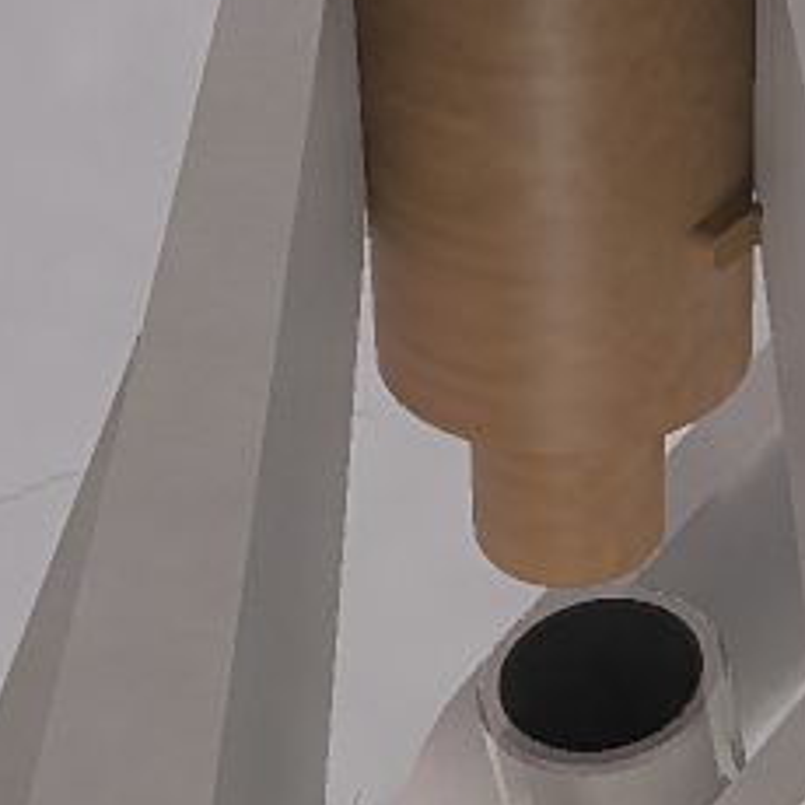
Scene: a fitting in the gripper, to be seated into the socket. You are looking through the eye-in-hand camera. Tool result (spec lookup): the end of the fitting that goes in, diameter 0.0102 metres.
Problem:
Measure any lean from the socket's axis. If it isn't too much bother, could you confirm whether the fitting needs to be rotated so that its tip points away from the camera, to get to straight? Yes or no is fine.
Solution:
Yes
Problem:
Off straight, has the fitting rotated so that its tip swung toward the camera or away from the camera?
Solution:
Toward the camera
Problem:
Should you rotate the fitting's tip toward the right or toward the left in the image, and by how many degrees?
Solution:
Toward the right, 9°
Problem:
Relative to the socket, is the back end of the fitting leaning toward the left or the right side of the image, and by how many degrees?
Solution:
Toward the right side, 9 degrees
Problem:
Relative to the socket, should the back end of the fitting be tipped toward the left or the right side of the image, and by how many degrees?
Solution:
Toward the left side, 9 degrees
